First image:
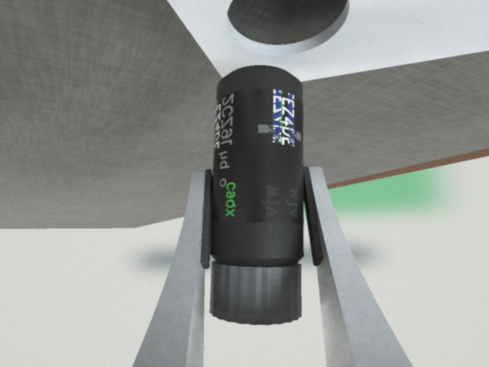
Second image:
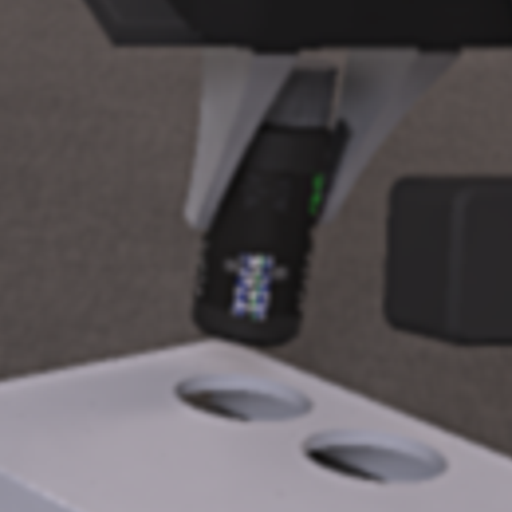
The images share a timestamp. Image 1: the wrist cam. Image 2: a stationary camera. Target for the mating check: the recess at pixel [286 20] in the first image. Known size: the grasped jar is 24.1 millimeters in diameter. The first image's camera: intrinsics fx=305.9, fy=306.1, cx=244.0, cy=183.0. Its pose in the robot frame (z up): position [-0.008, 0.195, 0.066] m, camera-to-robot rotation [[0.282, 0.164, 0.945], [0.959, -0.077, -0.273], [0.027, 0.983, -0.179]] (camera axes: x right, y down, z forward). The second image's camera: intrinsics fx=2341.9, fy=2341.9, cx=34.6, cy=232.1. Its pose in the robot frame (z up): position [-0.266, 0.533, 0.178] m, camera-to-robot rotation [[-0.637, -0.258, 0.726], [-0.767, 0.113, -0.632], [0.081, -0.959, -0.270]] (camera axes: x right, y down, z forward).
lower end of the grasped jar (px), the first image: [259, 84]
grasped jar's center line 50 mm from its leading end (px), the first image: [256, 266]
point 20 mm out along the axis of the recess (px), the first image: [291, 96]
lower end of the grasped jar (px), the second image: [243, 333]
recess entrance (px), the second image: [243, 397]
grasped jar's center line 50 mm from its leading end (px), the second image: [277, 109]
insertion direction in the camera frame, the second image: [-0.08, 0.96, 0.27]
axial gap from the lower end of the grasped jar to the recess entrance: 9.4 mm
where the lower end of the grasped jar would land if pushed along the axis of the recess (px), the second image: [239, 374]
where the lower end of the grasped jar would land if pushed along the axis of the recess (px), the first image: [258, 54]
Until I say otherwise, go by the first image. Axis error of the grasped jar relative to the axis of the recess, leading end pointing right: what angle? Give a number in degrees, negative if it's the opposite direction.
3
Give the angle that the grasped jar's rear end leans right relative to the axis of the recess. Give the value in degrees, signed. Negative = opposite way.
-3
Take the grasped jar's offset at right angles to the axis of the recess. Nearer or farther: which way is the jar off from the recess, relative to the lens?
Farther
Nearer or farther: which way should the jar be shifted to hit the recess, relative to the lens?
Nearer
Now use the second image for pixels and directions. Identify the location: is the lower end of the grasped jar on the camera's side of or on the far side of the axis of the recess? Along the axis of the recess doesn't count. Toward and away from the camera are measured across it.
far side
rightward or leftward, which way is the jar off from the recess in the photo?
leftward
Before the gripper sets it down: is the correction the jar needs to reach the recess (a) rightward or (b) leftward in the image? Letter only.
a
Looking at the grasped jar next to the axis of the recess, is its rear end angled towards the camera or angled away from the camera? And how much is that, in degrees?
away, 2°
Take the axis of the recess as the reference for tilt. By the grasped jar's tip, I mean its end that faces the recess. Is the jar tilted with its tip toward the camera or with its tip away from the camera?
It's tilted 2° with its tip toward the camera.
